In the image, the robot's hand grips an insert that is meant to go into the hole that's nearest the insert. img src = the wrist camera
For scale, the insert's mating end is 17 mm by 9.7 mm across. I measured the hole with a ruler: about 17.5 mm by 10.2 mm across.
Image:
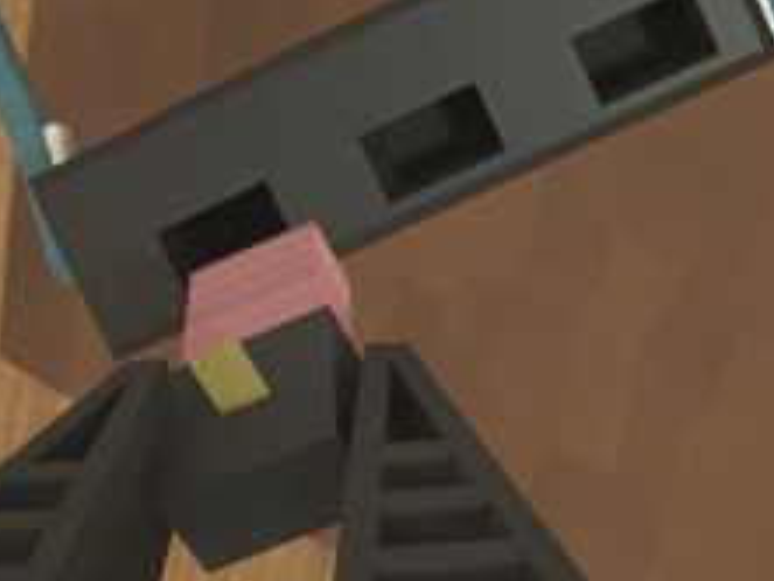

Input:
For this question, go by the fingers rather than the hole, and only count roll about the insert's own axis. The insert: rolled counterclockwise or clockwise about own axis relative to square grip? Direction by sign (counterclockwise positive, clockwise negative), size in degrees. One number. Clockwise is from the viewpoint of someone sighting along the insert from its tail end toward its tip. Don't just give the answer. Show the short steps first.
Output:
Across its tip, its midline runs from [213, 300] to [328, 250]
Square in the fingers, that would run from [206, 282] to [334, 268]
So it's rolled about 19° counterclockwise
Final answer: 19
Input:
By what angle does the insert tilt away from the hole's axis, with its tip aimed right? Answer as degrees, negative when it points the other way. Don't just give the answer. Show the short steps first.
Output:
Tip at [270, 275]
30 mm back along its center line: [268, 420]
If it were straight, that would be at [214, 329]
The difference has a component of 45.8 px right
At about 9.22 px/mm, that's 45.8 / 9.22 = 5.0 mm
Its tail end leans asin(5.0 / 30) = 10° that way, so its tip points left
Final answer: -10
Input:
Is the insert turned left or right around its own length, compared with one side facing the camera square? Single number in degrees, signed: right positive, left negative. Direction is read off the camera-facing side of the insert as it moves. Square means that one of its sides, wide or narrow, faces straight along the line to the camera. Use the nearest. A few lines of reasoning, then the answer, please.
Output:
Across its tip, its midline runs from [213, 300] to [328, 250]
Square to the camera, that would run from [205, 274] to [335, 276]
So it's rolled about 28° left
Final answer: -28
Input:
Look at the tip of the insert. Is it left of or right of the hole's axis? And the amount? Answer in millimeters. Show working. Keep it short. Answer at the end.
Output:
Tip at [270, 275], hole at [226, 240]
Gap along the axis ≈ 17.7 mm
Pushed straight in, it lands at [295, 251]
Its miss has a component of 69.1 px right
Scale that way ≈ 7.12 px/mm
Offset = 69.1 / 7.12 = 9.7 mm
Final answer: right, 9.7 mm
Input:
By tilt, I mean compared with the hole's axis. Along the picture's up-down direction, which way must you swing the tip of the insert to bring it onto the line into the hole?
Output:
Downward
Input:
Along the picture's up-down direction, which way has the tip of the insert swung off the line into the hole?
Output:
Upward
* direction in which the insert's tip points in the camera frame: [-0.15, -0.48, 0.86]
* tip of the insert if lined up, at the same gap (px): [194, 263]
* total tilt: 23°
